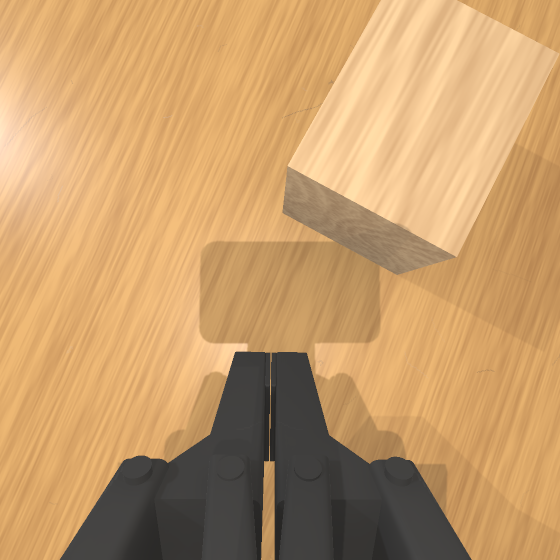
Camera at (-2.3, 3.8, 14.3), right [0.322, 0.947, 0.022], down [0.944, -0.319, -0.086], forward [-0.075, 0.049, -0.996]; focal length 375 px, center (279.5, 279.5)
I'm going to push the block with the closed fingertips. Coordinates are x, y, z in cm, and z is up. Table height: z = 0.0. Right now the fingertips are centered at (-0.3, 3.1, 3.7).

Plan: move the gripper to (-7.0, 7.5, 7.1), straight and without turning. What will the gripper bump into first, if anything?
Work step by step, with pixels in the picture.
Path of the gripper's tip: (270, 388) to (367, 35)
Height above the table: 3.7 cm to 7.1 cm
Nothing is in the way.
Answer: Nothing

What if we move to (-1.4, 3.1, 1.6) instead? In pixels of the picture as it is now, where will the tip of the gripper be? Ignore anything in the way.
(260, 345)

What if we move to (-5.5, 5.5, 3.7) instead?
(289, 187)
